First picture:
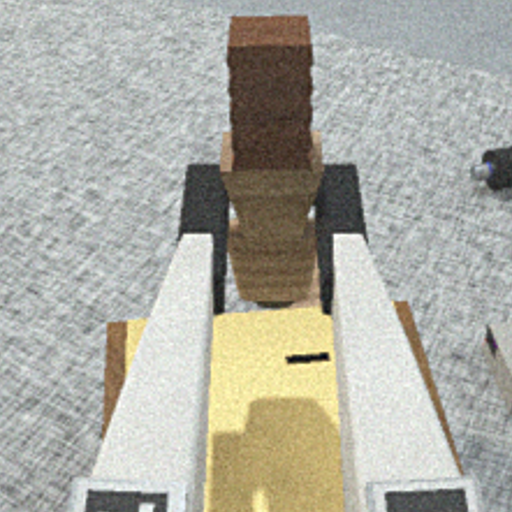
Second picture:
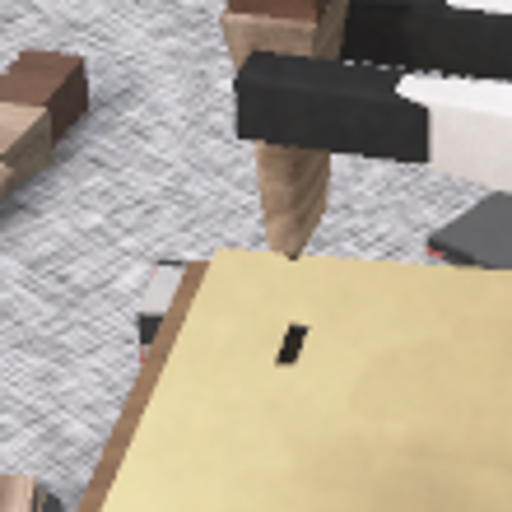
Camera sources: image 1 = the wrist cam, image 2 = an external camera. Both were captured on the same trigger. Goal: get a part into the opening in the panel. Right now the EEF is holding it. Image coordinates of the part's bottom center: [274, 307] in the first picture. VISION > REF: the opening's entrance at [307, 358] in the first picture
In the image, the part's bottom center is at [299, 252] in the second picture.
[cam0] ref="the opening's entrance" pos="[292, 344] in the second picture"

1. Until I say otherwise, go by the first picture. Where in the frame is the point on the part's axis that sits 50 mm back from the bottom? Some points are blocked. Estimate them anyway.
[271, 150]

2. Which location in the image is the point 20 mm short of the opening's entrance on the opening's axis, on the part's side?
[310, 310]

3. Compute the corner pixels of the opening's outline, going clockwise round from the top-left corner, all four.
[287, 357], [327, 353], [328, 359], [288, 363]

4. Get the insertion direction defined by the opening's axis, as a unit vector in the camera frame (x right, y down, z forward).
[0.00, 0.83, 0.56]

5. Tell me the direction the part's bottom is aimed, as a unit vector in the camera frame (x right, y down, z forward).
[0.02, 0.83, 0.56]

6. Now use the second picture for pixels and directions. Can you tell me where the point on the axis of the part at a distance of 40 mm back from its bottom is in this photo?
[290, 46]

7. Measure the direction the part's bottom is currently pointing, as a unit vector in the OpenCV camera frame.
[0.02, 0.89, 0.46]

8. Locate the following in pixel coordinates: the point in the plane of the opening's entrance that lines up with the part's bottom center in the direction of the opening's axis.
[303, 380]

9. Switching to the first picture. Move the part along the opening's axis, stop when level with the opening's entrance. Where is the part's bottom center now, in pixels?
[273, 372]

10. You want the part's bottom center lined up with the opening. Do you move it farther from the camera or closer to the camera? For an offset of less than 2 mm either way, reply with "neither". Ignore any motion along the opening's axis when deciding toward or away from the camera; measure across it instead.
farther

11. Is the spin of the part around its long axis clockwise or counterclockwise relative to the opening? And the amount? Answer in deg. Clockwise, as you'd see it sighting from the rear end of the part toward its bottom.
clockwise, 5.9°

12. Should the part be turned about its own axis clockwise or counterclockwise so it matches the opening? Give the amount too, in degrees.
counterclockwise, 5.9°

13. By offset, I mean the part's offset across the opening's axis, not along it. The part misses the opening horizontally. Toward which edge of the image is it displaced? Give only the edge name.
left

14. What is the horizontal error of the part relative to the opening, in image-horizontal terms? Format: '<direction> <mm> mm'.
left 9.8 mm

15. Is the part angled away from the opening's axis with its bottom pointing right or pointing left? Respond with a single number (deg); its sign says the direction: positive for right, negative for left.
+1.0

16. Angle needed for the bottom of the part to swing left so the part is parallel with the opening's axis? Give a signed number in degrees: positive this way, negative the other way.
+1.0

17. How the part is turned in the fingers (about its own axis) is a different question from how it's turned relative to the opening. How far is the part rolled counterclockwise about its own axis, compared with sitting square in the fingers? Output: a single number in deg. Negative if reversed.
0.0

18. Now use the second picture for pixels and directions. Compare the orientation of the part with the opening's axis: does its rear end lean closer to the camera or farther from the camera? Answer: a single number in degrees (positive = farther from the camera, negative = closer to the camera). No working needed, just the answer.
-0.9

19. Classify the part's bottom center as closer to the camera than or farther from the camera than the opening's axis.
closer

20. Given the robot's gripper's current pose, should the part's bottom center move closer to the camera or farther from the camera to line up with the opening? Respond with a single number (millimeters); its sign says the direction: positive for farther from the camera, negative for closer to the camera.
+11.2
